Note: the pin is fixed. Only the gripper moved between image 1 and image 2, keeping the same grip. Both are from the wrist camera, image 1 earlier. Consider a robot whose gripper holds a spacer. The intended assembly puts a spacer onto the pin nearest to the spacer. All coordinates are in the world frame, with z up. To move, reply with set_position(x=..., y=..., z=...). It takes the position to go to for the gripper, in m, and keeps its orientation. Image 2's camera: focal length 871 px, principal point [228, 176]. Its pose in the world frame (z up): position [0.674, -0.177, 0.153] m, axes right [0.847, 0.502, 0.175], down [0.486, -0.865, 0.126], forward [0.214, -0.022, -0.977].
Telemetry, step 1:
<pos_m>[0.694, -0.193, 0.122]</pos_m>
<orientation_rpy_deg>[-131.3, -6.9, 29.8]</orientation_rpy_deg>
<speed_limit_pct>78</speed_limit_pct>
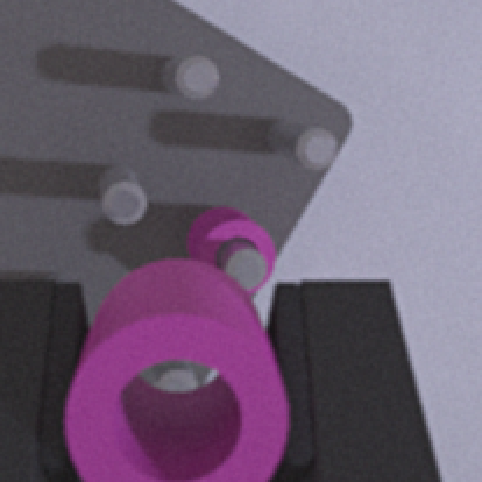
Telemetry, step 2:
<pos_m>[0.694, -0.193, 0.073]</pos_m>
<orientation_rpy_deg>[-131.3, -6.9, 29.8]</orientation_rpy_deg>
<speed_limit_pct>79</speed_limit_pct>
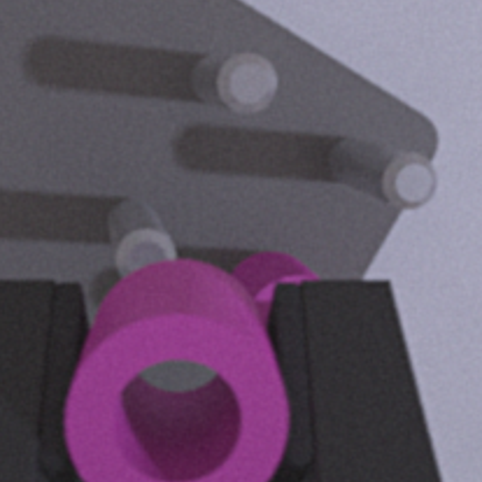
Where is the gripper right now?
[0.694, -0.193, 0.073]
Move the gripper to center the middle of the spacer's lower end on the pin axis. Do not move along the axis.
set_position(x=0.694, y=-0.193, z=0.073)
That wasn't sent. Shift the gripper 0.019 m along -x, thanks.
set_position(x=0.675, y=-0.193, z=0.073)
